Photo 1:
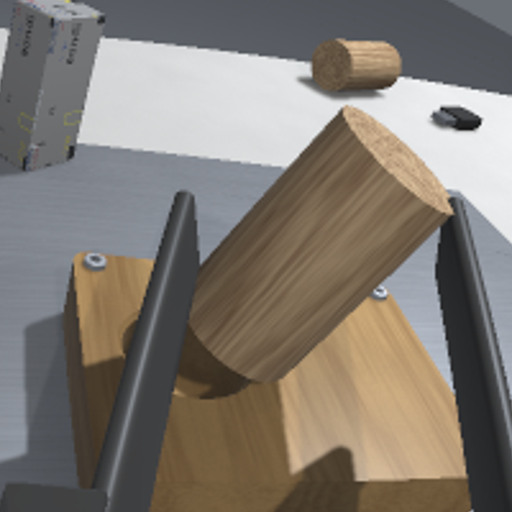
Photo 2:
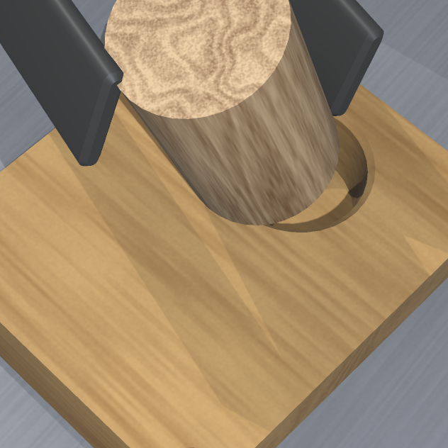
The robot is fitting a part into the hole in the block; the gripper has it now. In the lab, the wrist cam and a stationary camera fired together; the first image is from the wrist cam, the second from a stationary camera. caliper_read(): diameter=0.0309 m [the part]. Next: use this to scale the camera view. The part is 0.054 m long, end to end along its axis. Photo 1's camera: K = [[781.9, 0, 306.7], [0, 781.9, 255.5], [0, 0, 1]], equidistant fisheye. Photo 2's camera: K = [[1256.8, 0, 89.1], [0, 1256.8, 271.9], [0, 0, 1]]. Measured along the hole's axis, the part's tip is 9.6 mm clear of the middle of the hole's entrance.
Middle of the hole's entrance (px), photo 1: (188, 348)
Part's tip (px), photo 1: (236, 327)
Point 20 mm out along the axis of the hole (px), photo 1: (209, 279)
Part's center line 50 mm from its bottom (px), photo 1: (387, 171)
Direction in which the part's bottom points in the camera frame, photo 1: [-0.65, 0.67, 0.37]
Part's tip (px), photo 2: (261, 151)
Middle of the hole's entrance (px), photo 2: (294, 162)
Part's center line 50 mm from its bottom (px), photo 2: (200, 40)
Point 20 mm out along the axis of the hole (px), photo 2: (309, 106)
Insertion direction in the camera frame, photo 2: [-0.01, 0.46, 0.89]
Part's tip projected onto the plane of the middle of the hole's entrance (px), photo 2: (255, 177)
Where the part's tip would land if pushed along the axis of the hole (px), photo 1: (225, 359)
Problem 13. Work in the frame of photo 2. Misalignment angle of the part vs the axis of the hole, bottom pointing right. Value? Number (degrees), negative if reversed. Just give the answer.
16
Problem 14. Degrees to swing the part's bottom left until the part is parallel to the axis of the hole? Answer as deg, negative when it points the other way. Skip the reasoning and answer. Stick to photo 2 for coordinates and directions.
16
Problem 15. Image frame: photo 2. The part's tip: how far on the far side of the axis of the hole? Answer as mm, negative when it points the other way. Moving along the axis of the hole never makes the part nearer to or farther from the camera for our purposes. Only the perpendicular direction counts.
-5.9
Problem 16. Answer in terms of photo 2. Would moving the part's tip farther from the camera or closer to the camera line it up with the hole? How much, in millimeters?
Farther, 5.9 mm
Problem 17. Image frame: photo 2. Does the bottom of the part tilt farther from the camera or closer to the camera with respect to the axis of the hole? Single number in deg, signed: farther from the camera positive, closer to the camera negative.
15
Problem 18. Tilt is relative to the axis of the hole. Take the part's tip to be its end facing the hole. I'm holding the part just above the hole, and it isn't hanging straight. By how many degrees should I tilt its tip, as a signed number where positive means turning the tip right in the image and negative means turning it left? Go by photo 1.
22°
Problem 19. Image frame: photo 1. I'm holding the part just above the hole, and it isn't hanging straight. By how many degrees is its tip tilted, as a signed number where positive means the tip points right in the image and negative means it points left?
-22°
